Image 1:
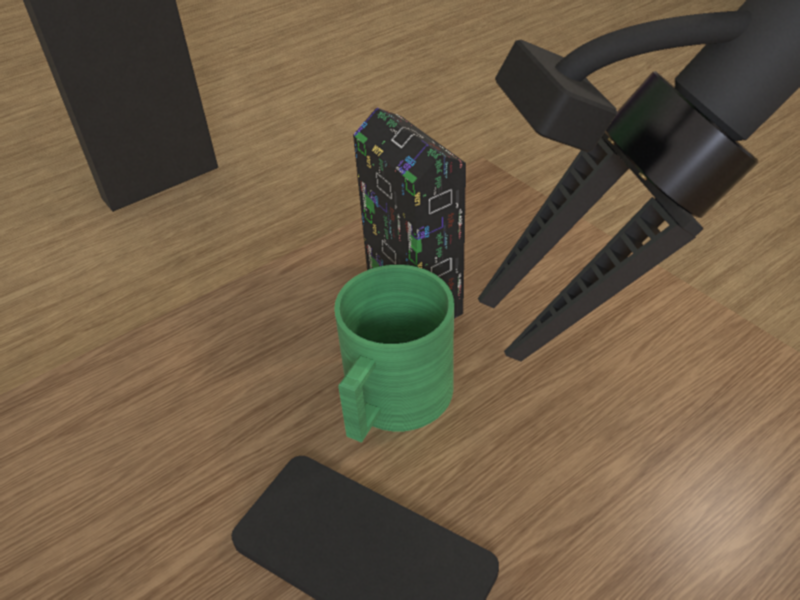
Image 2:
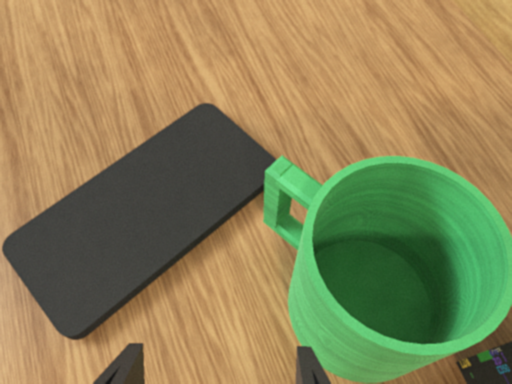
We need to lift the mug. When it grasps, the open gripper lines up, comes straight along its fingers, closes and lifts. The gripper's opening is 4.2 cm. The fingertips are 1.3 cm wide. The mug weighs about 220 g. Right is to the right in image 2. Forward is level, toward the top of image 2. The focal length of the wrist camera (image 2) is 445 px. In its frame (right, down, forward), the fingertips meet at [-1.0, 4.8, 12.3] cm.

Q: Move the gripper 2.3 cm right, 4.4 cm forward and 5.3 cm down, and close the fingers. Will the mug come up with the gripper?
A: No.

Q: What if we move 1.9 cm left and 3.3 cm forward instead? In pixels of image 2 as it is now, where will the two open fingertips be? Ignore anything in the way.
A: [96, 252] and [231, 254]

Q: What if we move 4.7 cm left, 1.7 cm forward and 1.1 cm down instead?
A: [8, 313] and [140, 315]
